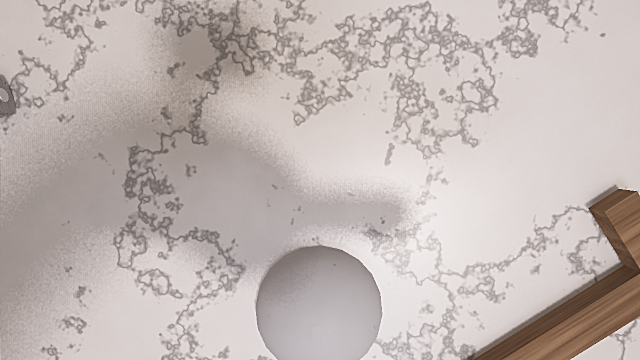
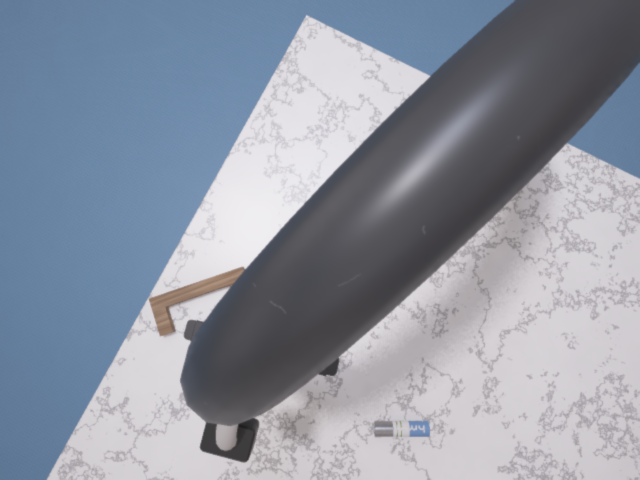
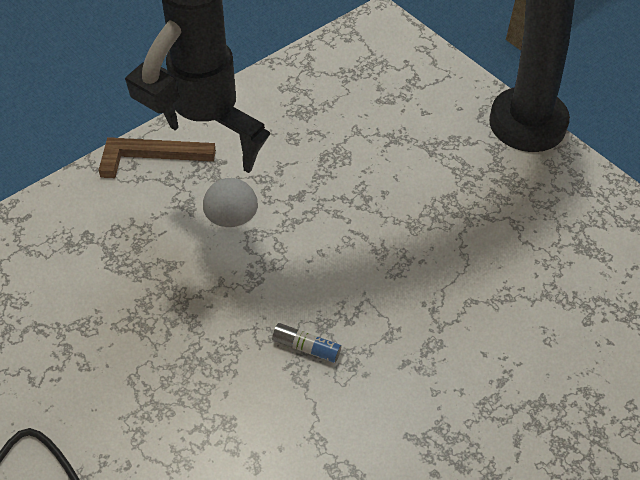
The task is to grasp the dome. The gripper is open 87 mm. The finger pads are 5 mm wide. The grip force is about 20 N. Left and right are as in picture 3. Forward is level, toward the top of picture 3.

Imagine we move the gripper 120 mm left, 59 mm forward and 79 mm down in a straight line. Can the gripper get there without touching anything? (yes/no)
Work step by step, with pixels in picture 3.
Path of the gripper's tip: (210, 149) to (110, 156)
Height above the table: 105 mm to 26 mm
Nothing is in the way.
Answer: yes
